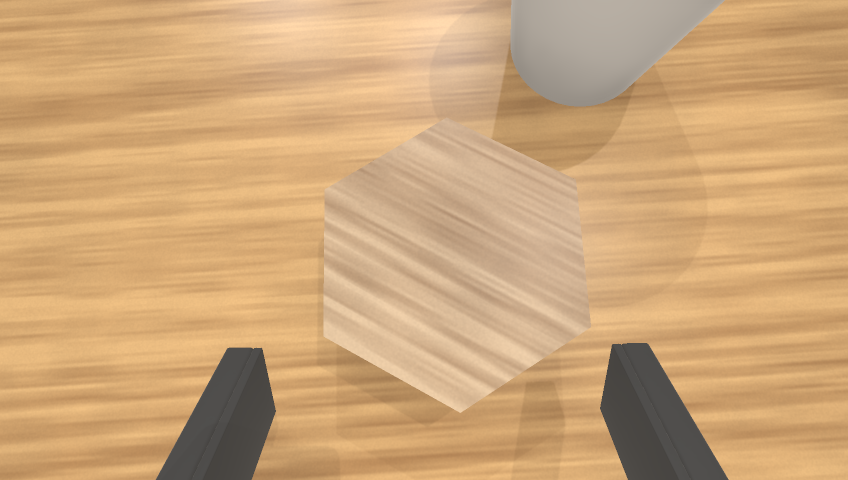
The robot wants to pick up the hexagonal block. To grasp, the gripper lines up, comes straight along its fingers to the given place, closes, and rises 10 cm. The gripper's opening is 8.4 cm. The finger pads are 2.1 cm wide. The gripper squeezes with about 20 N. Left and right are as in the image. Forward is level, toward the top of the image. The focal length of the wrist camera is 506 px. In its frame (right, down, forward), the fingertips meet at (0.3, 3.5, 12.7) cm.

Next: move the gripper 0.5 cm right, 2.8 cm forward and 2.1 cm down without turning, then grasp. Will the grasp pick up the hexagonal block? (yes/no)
yes

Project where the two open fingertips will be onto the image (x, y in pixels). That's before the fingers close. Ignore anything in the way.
(314, 281) and (592, 277)

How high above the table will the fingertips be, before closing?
2.4 cm
